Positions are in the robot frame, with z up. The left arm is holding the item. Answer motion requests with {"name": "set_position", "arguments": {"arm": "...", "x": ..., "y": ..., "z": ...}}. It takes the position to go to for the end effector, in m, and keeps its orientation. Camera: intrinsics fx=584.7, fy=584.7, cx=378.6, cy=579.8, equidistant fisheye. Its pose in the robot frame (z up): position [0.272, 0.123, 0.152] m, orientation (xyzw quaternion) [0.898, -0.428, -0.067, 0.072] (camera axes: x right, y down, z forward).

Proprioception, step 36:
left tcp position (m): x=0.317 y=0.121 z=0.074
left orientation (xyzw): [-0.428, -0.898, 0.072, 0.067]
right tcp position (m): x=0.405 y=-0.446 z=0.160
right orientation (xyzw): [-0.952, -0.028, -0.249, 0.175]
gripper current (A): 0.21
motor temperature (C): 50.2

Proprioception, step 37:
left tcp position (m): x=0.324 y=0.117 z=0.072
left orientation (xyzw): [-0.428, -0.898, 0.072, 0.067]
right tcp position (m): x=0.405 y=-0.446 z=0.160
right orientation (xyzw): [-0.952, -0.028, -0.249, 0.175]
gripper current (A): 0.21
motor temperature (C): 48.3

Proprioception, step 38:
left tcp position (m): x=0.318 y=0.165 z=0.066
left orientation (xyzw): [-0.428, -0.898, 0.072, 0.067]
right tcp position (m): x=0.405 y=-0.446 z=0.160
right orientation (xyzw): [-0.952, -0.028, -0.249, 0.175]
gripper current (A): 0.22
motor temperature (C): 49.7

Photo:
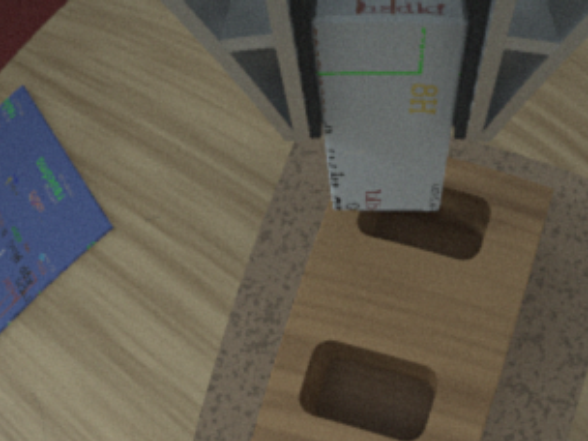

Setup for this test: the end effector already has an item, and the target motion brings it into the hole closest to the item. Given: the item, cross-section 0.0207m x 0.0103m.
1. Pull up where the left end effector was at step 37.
x=0.324 y=0.117 z=0.072
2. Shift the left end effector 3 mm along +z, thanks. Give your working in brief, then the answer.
Now at x=0.318 y=0.165 z=0.066
Move by x=0.000 y=0.000 z=0.003
x: 0.318 + 0.000 = 0.318
y: 0.165 + 0.000 = 0.165
z: 0.066 + 0.003 = 0.069
So: {"name": "set_position", "arguments": {"arm": "left", "x": 0.318, "y": 0.165, "z": 0.069}}
